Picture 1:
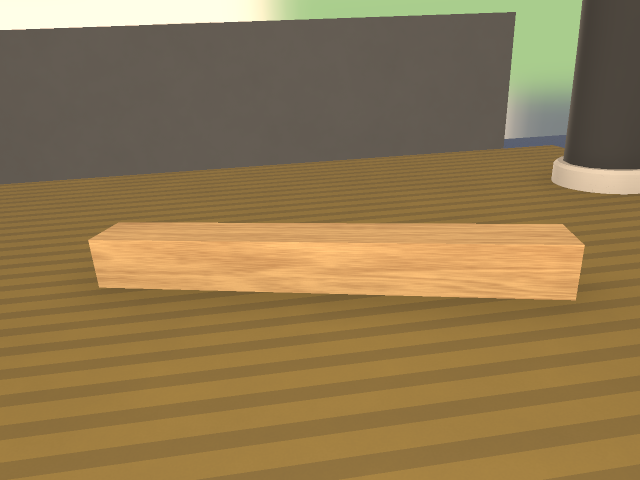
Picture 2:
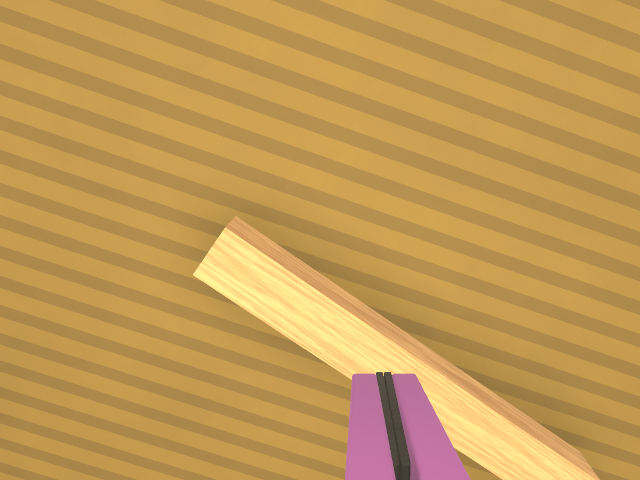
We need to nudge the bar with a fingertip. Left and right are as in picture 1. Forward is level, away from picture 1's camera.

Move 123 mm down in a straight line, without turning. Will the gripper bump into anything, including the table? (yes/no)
no
